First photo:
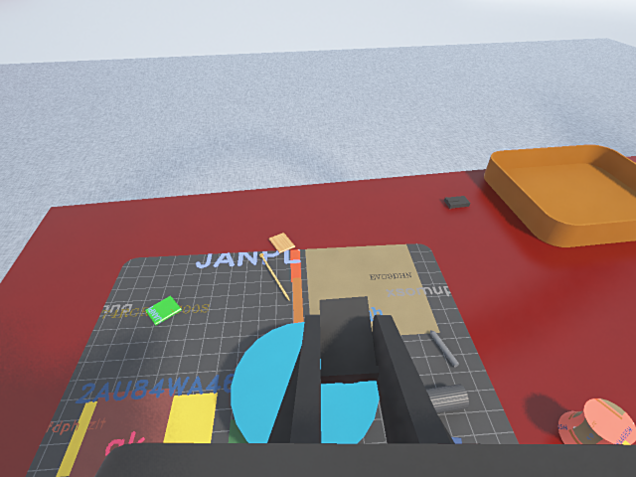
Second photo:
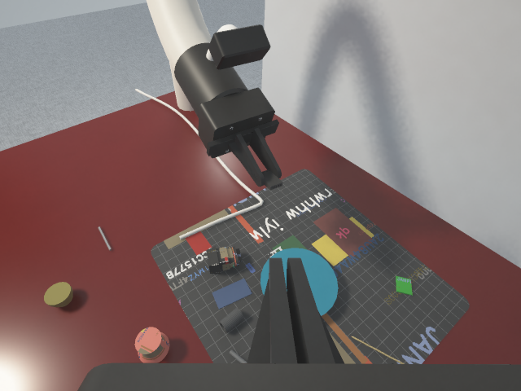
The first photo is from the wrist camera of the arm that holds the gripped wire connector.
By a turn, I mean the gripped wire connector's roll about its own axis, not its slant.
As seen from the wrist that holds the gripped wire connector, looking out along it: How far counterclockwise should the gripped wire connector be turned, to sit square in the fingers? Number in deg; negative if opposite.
-6.8
